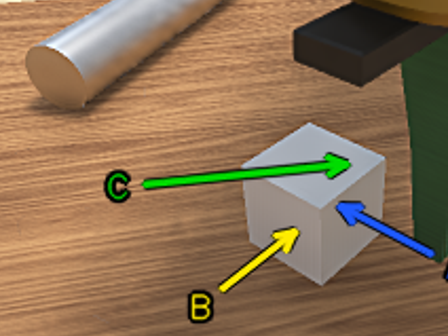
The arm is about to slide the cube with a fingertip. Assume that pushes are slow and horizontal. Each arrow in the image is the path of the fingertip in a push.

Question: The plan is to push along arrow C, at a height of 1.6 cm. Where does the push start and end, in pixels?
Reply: From (145, 184) to (345, 164)

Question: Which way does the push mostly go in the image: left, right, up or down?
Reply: right

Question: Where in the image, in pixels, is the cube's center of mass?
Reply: (315, 201)

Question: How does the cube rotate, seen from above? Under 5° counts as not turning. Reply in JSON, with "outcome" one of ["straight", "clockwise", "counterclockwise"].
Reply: {"outcome": "clockwise"}
